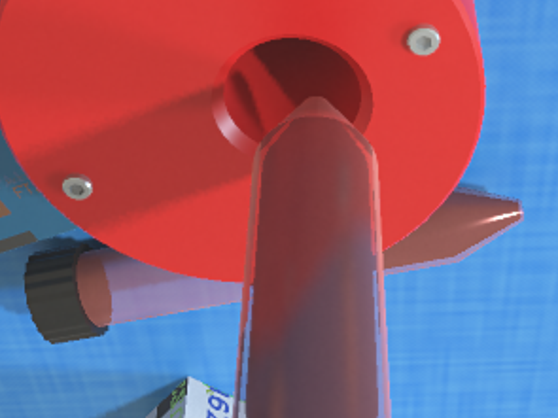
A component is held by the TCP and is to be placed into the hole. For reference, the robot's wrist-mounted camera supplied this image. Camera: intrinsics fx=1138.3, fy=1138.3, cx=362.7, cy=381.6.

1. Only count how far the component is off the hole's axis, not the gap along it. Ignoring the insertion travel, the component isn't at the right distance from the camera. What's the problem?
It's too close to the camera.

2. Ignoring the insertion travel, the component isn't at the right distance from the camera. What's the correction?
Move it farther from the camera.

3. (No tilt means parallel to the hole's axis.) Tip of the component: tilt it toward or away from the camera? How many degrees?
Toward, 5.2°

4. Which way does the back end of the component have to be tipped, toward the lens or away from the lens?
Away from the lens

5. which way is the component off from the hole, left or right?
right

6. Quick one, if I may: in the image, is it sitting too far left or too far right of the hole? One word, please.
right

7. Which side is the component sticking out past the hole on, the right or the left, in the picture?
right
